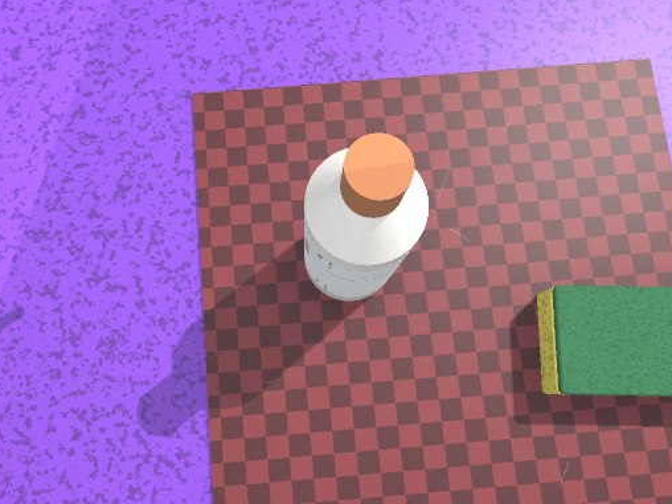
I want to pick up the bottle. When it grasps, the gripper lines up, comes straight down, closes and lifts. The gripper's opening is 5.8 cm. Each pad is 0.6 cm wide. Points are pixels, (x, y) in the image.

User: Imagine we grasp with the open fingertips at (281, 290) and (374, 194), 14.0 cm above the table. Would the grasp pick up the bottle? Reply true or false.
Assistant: false
